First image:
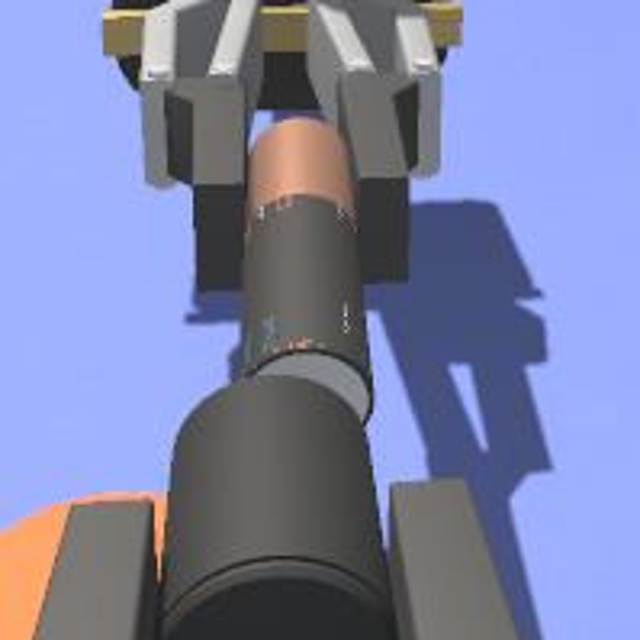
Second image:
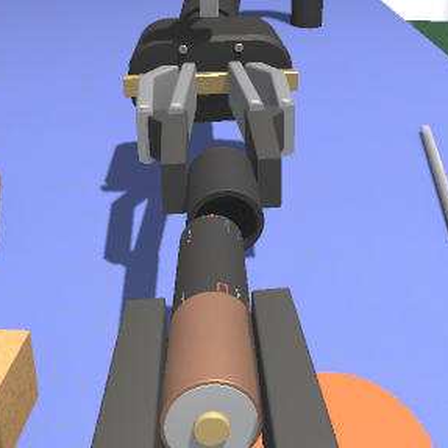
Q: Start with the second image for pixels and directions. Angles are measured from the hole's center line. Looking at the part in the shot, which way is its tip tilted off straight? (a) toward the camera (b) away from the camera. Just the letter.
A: b
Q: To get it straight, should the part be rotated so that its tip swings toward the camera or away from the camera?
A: Toward the camera
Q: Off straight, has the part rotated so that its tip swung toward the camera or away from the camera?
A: Away from the camera
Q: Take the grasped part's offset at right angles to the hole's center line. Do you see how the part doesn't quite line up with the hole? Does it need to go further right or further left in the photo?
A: It needs to go further right.
